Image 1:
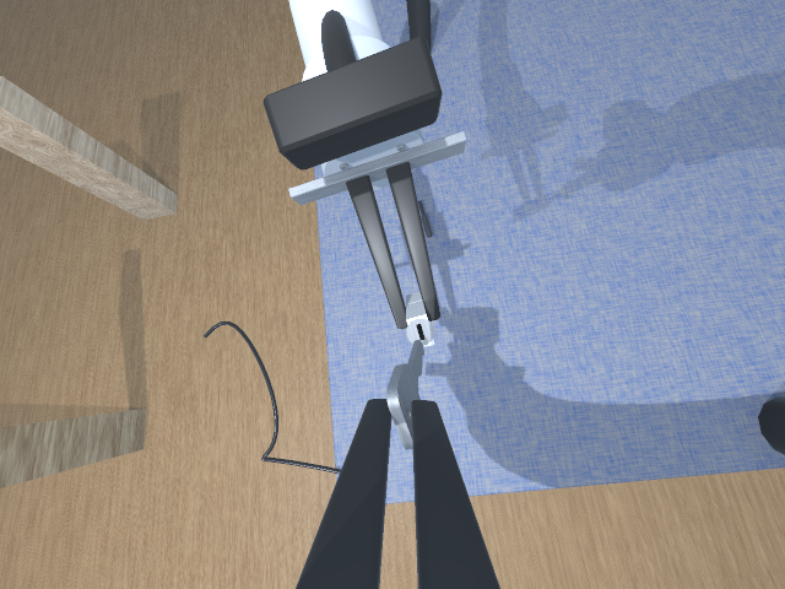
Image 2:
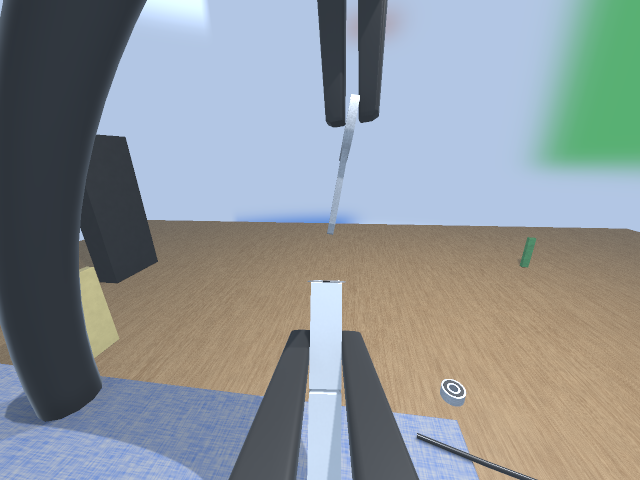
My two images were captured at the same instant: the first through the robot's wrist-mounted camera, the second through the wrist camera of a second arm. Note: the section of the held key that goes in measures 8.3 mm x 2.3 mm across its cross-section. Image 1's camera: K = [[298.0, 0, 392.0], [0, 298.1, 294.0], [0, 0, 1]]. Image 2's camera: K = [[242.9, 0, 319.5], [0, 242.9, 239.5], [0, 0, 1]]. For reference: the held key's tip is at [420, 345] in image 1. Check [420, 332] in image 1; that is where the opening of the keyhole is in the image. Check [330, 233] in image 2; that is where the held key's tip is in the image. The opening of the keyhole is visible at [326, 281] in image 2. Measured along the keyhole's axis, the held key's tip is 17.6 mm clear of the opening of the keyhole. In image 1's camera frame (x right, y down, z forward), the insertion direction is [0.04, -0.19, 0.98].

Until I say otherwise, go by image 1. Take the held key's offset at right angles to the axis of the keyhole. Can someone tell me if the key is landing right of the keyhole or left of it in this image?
It's landing left of it.
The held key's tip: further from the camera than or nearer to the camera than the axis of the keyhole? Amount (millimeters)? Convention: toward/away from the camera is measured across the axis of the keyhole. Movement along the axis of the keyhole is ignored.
0 mm
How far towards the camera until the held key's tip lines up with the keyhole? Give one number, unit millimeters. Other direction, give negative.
0
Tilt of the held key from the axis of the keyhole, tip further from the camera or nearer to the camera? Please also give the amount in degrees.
Nearer, 3.0°
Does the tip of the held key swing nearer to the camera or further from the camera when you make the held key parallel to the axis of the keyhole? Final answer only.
Further
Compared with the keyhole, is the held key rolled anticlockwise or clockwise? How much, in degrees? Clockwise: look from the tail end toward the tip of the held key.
Anticlockwise, 2.0°
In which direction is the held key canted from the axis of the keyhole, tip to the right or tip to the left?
Right
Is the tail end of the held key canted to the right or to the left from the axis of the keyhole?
Left
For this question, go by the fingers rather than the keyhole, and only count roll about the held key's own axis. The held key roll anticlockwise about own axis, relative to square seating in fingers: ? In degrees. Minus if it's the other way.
19.6
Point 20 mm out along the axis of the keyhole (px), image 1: [423, 346]
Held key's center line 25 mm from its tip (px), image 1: [413, 375]
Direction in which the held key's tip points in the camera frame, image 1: [0.19, -0.26, 0.95]
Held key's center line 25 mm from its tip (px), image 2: [341, 171]
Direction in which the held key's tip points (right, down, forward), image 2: [-0.18, 0.97, -0.13]
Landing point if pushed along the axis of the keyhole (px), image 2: [329, 281]
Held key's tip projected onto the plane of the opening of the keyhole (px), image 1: [418, 333]
